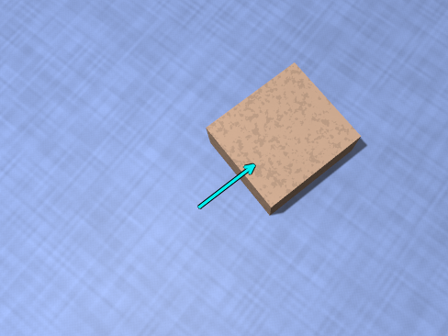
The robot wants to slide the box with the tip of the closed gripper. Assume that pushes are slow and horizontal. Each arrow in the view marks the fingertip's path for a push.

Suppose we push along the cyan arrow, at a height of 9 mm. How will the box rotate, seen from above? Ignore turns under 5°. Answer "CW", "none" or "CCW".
none
